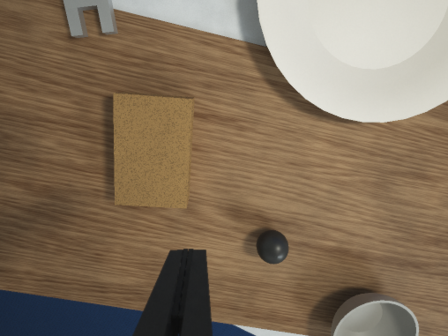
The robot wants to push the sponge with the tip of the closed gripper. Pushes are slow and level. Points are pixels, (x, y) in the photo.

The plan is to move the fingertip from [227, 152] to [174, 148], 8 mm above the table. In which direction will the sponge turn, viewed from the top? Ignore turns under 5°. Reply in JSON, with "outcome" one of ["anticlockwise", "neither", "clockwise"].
{"outcome": "neither"}
